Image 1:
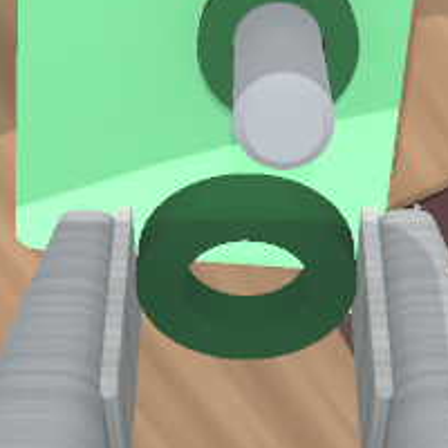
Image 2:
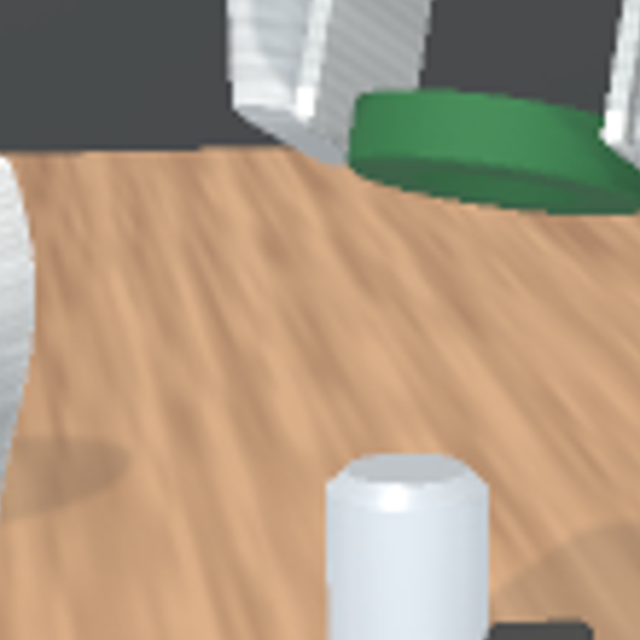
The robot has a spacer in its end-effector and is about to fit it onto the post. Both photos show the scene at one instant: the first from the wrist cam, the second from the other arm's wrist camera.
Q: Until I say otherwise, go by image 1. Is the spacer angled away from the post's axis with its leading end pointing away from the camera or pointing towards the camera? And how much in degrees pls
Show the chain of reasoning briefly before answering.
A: If it were straight, the spacer would be seen about 25° from end-on
It's seen about 44° from end-on
Its back end leans 44 - 25 = 19° away from the camera, so its leading end points towards the camera
Answer: 19° towards

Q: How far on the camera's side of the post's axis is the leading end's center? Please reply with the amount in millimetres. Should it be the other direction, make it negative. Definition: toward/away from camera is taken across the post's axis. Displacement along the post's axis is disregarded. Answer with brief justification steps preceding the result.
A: Image 1: leading end at (246, 252), post at (284, 126)
Image 2: leading end at (498, 189), post at (406, 468)
Let g be the gap along the axis, d the offset away from image 1's camera, and s the offset to the right in image 1
s ≈ -4.7 mm
In image 1 it looks 12.9 mm out along the axis: 0.33 g + 0.94 d + 0.04 s = 12.9
In image 2 it looks 20.6 mm out along the axis: 0.96 g + 0.24 d + 0.11 s = 20.6
Solving: g = 20.3 mm, d = 6.8 mm
Answer: -6.8

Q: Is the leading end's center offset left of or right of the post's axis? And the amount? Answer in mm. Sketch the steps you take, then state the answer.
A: Leading end at (246, 252), post at (284, 126)
Gap along the axis ≈ 20.2 mm
Pushed straight on, it lands at (246, 181)
Its miss has a component of 40.1 px left
Scale that way ≈ 8.51 px/mm
Offset = 40.1 / 8.51 = 4.7 mm
Answer: 4.7 mm left
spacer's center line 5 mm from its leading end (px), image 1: (246, 286)
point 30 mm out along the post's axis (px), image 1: (292, 230)
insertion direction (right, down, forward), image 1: [0.00, -0.40, 0.92]
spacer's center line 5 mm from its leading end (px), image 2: (506, 122)
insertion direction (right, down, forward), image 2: [-0.01, 0.95, 0.32]
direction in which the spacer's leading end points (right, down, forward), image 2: [-0.13, 0.99, 0.00]
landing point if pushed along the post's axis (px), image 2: (498, 452)
